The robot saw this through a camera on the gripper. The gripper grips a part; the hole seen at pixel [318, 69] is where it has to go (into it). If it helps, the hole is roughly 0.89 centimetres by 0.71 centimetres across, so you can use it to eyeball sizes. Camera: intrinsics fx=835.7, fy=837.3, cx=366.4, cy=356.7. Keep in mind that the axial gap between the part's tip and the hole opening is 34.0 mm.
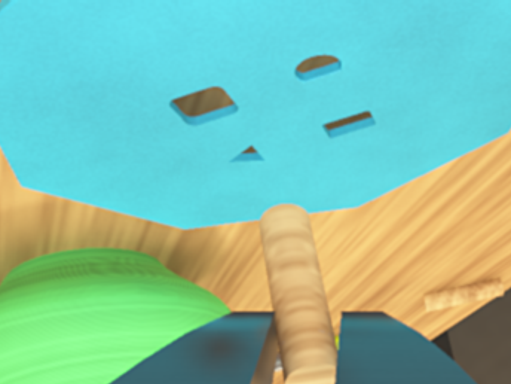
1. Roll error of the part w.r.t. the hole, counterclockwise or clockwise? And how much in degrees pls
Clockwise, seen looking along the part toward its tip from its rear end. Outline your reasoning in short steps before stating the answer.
Across its tip, its midline runs from (259, 227) to (309, 219)
Matched to the hole, that would run from (261, 231) to (307, 214)
So it's rolled about 16° clockwise
So: 16° clockwise

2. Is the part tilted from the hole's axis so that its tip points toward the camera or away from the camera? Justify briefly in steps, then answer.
If it were straight, the part would be seen about 67° from end-on
It's seen about 44° from end-on
Its rear end leans 67 - 44 = 23° toward the camera, so its tip points away from the camera
So: Away

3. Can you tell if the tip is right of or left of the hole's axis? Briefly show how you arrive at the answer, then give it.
Tip at (284, 223), hole at (318, 69)
Gap along the axis ≈ 34.0 mm
Pushed straight in, it lands at (249, 43)
Its miss has a component of 62.1 px left
Scale that way ≈ 5.53 px/mm
Offset = 62.1 / 5.53 = 11.2 mm
So: Left

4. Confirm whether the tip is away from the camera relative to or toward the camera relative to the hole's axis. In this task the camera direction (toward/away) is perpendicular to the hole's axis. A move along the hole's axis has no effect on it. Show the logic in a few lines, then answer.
Tip at (284, 223), hole at (318, 69)
Gap along the axis ≈ 34.0 mm
Pushed straight in, it lands at (249, 43)
Its miss has a component of 39.2 px toward the camera
Scale that way ≈ 3.24 px/mm
Offset = 39.2 / 3.24 = 12.1 mm
So: Toward
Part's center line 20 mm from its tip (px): (301, 315)
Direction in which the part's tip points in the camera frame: [-0.19, -0.79, 0.59]
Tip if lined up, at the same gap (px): (354, 236)
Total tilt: 23°
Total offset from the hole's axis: 16.5 mm
